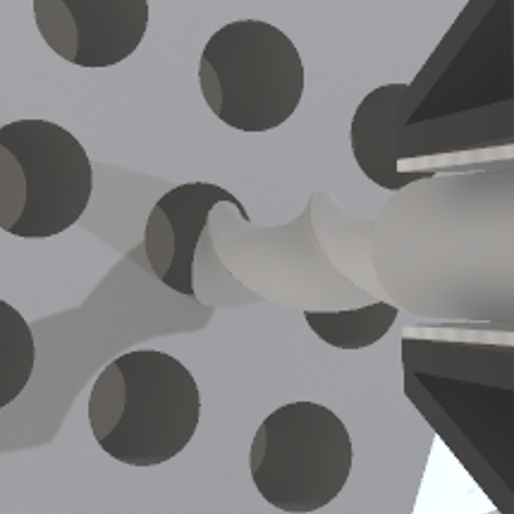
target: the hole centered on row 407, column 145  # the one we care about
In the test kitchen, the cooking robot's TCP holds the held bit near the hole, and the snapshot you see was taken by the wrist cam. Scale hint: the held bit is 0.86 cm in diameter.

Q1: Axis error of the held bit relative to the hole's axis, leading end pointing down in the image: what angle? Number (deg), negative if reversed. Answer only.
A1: -1
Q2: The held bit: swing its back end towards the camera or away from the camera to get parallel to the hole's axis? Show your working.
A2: If it were straight, the held bit would be seen about 21° from end-on
It's seen about 18° from end-on
Its back end leans 21 - 18 = 3° towards the camera, so its leading end points away from the camera
=> Away
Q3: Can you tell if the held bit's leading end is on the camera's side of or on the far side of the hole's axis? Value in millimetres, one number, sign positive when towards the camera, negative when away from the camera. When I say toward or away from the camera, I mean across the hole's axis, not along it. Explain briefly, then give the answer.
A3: Leading end at [217, 254], hole at [145, 407]
Gap along the axis ≈ 0.3 mm
Pushed straight in, it lands at [216, 254]
Its miss has a component of 61.1 px away from the camera
Scale that way ≈ 11.94 px/mm
Offset = 61.1 / 11.94 = 5.1 mm
=> -5.1
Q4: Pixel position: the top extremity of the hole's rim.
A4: [149, 350]
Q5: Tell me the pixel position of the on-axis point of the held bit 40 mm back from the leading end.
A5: [422, 248]
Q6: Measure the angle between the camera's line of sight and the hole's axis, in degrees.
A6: 19°
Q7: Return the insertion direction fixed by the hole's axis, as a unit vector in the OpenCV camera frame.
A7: [-0.50, 0.01, 0.87]
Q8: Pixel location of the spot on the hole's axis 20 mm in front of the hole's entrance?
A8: [238, 423]
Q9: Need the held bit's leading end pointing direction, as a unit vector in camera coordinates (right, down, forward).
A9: [-0.46, 0.01, 0.89]
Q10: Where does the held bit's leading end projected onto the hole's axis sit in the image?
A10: [146, 408]
